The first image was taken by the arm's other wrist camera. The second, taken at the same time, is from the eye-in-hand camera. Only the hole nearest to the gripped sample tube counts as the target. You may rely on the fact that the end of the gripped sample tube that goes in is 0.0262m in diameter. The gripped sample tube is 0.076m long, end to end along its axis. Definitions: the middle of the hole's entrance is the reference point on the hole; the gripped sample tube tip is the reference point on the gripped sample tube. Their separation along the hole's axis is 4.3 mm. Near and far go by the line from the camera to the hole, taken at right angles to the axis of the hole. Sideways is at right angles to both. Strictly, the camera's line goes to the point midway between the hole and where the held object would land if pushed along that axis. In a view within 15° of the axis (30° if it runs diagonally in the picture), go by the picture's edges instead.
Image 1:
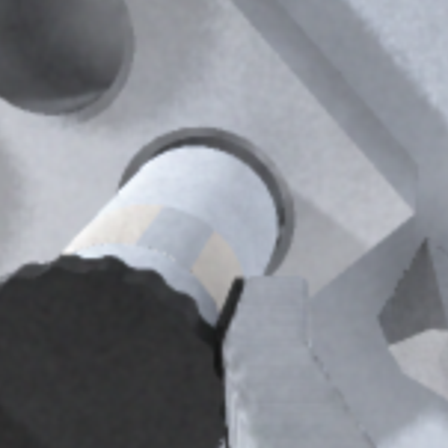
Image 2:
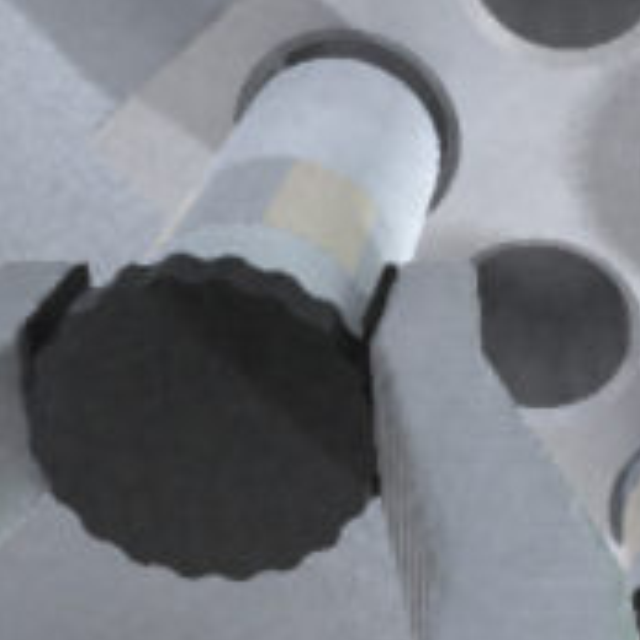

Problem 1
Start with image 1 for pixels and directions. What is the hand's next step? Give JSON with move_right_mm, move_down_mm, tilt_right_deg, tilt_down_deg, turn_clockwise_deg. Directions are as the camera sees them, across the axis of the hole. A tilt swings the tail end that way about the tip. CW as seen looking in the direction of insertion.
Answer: {"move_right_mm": 0.0, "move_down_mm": 0.2, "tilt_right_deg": 0, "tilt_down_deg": 0, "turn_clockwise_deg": 0}
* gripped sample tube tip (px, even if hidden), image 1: [200, 221]
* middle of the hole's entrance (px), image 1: [205, 215]
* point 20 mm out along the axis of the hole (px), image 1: [183, 249]
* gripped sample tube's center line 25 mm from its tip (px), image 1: [171, 266]
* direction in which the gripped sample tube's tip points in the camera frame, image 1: [0.00, -0.34, 0.94]
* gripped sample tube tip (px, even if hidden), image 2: [342, 149]
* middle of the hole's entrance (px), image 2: [347, 137]
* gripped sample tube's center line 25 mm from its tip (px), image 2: [307, 222]
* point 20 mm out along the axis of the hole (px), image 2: [321, 192]
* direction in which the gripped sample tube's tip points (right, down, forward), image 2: [0.00, -0.44, 0.90]
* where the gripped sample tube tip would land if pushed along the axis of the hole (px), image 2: [347, 138]
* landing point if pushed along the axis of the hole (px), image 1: [205, 214]
